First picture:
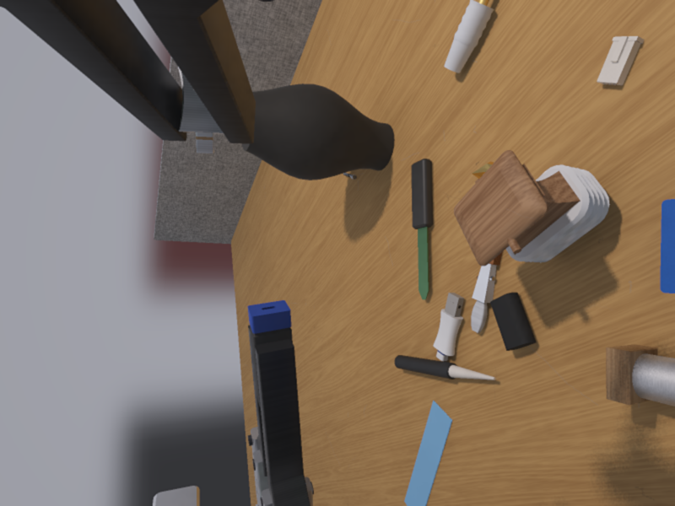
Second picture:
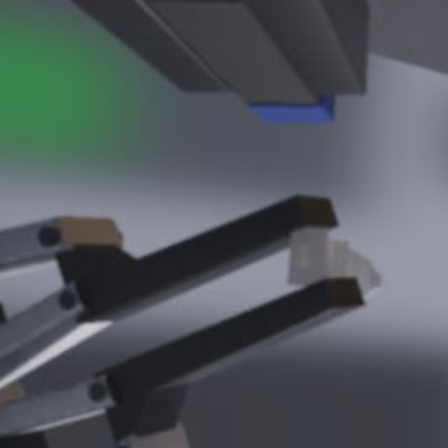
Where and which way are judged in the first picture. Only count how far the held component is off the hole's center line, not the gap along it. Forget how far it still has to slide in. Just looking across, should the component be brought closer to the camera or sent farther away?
farther away
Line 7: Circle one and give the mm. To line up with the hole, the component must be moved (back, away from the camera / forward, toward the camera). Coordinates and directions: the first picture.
Back, away from the camera, 15.8 mm
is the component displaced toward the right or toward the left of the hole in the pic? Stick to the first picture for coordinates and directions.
toward the left
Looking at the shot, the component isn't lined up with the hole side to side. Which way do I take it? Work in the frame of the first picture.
Right
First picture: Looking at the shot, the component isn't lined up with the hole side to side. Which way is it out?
Left
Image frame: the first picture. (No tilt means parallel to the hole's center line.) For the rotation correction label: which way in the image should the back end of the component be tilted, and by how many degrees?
Left, 4°
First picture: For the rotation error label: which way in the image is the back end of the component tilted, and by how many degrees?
Right, 4°
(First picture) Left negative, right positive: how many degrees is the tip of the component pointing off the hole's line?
-4°
